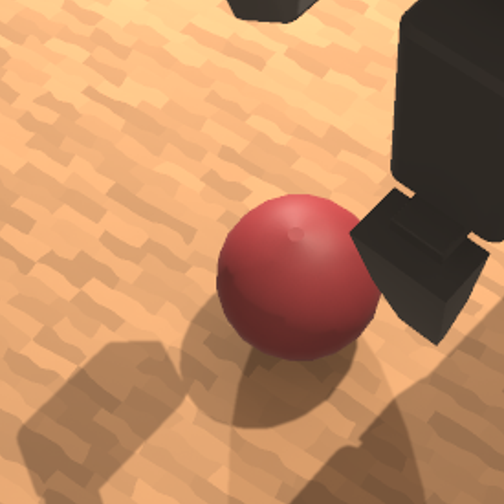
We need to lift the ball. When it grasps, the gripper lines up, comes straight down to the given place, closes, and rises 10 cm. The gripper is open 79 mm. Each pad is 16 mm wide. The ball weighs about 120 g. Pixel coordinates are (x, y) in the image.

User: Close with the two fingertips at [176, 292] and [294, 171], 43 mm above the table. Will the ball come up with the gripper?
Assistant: No
